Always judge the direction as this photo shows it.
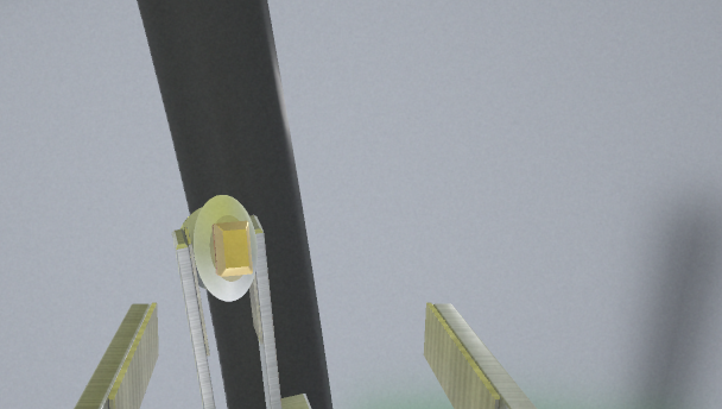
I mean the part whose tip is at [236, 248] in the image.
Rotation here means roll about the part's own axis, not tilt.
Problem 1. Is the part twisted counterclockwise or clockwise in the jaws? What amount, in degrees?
Clockwise, 6.0°
